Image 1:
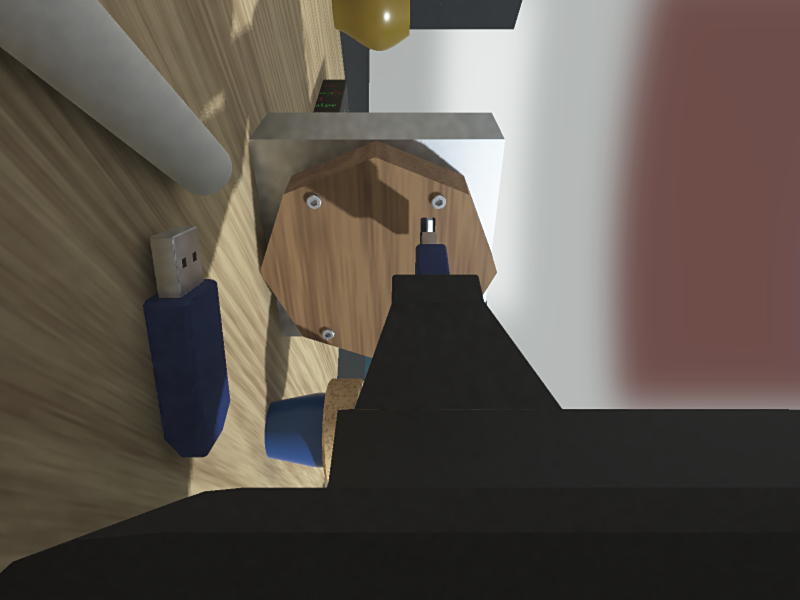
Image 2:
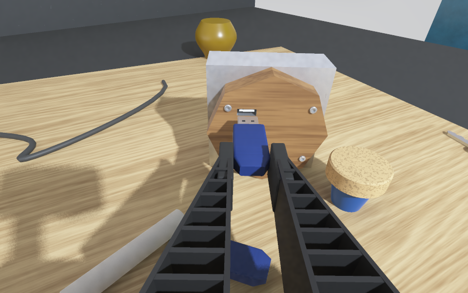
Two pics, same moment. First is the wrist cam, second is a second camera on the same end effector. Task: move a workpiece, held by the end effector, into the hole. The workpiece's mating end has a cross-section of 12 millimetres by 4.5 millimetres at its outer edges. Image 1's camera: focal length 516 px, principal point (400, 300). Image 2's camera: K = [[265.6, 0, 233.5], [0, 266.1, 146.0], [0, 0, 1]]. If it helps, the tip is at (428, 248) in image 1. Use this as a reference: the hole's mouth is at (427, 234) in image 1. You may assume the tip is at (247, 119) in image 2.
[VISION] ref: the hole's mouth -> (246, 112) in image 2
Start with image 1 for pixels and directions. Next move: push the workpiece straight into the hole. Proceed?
Yes. It's lined up and straight, so guide it straight in.

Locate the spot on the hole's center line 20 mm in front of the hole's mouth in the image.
(430, 267)

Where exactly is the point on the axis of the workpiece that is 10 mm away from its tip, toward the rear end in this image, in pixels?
(429, 265)

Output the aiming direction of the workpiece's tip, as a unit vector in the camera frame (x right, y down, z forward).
[0.00, -0.59, 0.81]

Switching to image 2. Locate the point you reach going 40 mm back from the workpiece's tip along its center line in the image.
(251, 161)

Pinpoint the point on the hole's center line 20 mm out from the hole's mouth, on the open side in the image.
(248, 129)

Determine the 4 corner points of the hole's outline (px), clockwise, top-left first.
(237, 108), (256, 109), (256, 116), (236, 115)

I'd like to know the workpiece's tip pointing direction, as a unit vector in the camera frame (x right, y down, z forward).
[-0.01, -0.59, 0.81]

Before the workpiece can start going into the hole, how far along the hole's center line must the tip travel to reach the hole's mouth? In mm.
8.6 mm

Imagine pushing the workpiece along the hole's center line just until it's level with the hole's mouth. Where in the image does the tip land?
(246, 112)

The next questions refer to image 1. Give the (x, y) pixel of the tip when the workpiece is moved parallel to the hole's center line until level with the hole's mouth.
(427, 234)
